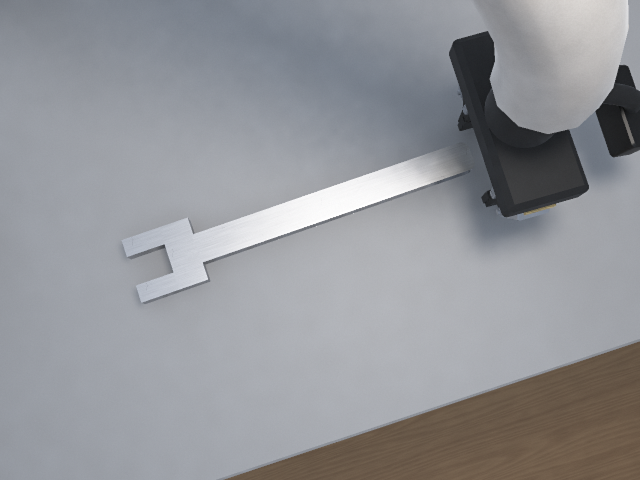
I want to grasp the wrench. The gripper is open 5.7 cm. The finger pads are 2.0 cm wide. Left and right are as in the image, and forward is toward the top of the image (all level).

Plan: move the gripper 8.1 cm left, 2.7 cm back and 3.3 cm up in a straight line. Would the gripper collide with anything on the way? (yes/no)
no
